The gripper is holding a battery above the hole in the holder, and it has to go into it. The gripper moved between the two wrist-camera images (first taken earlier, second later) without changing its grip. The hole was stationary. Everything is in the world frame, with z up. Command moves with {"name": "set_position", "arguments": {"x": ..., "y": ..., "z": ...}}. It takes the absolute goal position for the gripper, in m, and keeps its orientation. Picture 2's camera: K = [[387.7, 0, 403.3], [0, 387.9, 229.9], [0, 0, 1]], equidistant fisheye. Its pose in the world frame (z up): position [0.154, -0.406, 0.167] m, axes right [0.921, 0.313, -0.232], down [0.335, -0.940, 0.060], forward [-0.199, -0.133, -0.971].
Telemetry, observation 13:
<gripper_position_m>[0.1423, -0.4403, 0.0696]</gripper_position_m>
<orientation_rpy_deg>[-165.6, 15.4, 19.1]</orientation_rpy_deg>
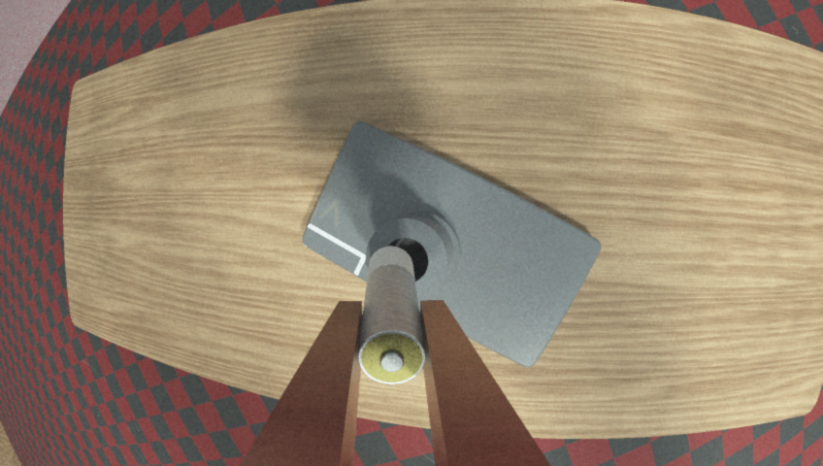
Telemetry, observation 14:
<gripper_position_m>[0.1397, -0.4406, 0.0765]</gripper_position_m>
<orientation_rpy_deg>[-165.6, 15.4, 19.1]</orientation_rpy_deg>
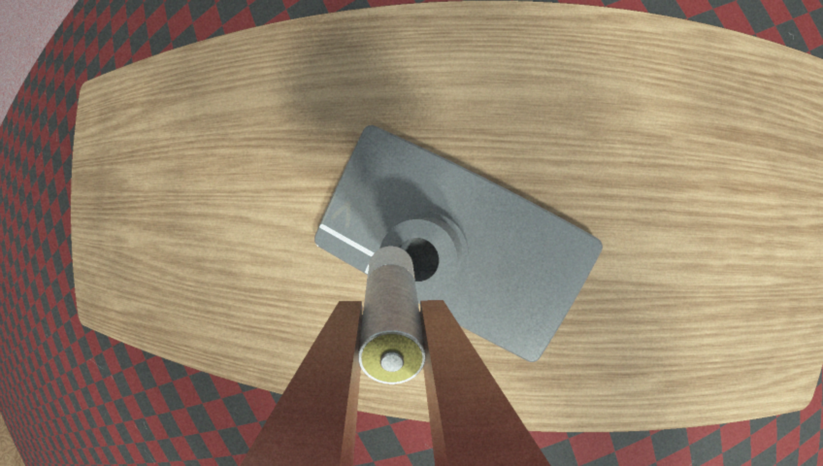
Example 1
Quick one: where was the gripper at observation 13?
[0.1423, -0.4403, 0.0696]
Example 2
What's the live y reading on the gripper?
-0.4406 m
